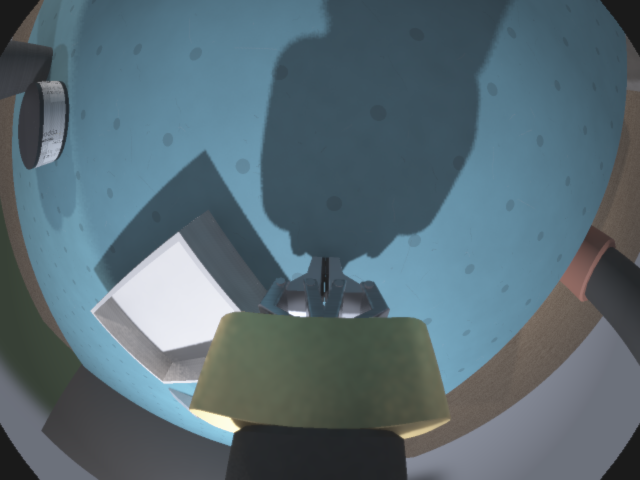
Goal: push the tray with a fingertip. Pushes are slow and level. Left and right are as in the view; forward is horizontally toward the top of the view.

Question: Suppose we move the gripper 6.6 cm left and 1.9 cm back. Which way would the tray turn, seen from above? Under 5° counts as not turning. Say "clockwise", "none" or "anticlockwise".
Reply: none

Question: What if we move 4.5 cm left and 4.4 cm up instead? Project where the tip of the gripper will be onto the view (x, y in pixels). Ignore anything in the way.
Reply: [231, 317]

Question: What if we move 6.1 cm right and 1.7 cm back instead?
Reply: [412, 292]

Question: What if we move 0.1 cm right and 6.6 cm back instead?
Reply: [325, 340]

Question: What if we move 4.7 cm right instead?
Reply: [398, 272]

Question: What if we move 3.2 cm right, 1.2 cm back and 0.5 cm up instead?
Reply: [374, 292]

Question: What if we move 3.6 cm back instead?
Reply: [324, 313]
